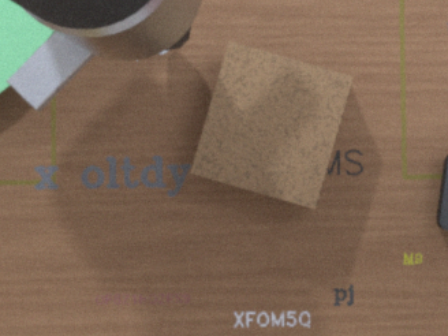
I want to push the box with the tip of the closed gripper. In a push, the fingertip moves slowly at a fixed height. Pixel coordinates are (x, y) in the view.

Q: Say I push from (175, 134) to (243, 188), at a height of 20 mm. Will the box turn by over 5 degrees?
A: Yes.

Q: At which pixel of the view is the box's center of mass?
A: (274, 127)

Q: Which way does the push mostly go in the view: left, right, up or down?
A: right
